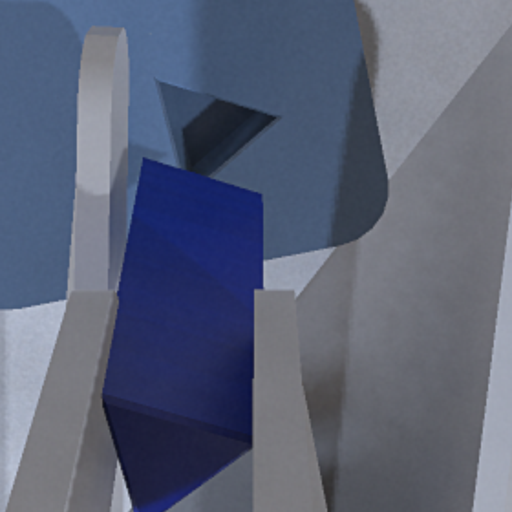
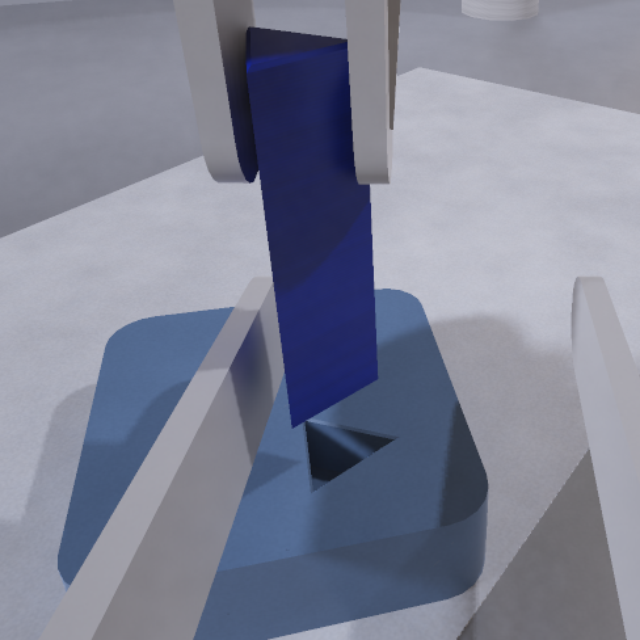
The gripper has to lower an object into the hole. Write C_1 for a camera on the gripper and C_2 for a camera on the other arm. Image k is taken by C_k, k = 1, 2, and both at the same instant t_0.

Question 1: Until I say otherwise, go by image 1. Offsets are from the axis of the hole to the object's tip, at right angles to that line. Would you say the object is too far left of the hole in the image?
Yes
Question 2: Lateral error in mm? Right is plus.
-0.9 mm
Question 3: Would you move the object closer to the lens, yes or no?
Yes
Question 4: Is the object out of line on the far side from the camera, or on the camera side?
On the far side from the camera, 5.1 mm.
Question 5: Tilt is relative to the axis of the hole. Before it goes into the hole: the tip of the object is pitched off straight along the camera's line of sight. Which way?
Toward the lens
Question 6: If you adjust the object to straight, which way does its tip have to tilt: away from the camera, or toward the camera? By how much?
Away from the camera, 3 degrees
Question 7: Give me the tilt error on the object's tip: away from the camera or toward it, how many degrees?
Toward the camera, 3°
